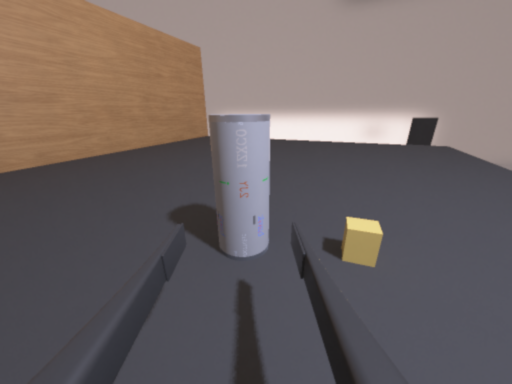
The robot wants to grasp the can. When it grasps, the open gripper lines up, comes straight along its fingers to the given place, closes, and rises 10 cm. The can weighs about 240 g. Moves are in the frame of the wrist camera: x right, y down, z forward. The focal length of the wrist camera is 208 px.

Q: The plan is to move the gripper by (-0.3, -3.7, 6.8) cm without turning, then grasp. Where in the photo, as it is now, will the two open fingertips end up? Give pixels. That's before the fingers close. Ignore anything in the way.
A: (206, 180) and (275, 179)

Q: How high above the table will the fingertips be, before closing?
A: 7.6 cm

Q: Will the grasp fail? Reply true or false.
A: false

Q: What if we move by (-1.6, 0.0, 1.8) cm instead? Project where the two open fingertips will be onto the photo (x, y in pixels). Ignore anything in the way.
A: (171, 229) and (264, 227)

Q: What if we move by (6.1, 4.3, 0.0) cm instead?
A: (285, 304) and (391, 302)

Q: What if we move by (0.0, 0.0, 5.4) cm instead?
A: (206, 221) and (280, 220)

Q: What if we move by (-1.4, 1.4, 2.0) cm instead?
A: (175, 247) and (267, 246)
